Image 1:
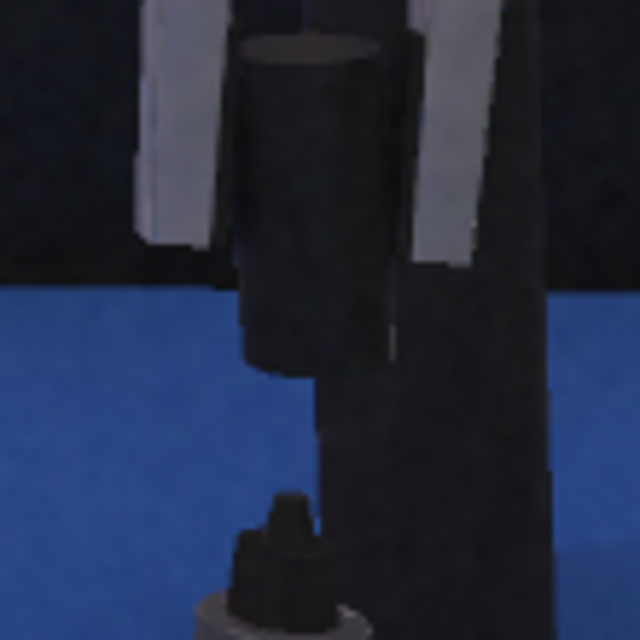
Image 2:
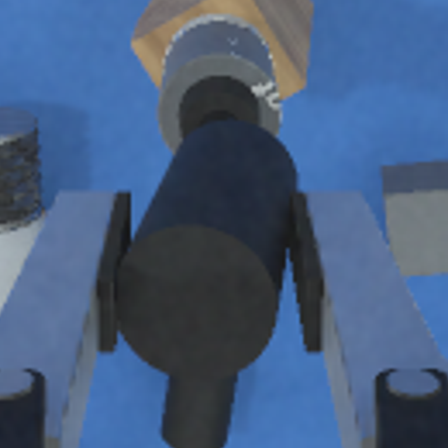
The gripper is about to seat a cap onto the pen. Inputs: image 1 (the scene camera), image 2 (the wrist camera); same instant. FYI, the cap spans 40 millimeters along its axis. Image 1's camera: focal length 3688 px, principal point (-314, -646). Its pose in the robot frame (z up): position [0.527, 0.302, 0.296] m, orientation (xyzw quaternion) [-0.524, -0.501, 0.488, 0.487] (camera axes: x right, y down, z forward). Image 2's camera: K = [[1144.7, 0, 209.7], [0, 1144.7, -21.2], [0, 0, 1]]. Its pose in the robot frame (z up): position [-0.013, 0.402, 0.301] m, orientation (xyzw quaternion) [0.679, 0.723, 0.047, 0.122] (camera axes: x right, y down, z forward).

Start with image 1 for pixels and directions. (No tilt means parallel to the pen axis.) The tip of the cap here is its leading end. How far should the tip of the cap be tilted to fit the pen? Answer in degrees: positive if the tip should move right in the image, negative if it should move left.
-7°

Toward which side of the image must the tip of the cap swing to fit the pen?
Left

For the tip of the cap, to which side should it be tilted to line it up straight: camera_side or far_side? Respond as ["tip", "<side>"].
["tip", "camera_side"]

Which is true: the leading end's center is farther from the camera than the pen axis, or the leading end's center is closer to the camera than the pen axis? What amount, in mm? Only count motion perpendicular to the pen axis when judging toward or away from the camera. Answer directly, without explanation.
0.1 mm closer

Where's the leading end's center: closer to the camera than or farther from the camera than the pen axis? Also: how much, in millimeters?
0.1 mm closer

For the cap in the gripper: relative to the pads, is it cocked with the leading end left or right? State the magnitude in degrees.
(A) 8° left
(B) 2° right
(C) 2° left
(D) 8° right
D
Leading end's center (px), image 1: (318, 358)
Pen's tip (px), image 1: (292, 495)
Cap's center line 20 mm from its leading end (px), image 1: (311, 204)
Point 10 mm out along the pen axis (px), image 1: (298, 417)
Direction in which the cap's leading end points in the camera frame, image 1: [0.05, 1.00, 0.01]
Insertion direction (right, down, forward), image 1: [-0.08, 1.00, -0.03]
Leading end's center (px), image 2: (233, 181)
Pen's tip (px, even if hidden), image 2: (220, 141)
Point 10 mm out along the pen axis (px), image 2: (220, 160)
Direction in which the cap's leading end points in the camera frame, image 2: [0.13, -0.19, 0.97]
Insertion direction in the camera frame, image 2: [0.00, -0.17, 0.99]
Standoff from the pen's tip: 18.0 mm
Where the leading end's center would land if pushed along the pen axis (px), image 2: (231, 144)
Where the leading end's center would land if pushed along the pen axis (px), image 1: (307, 497)
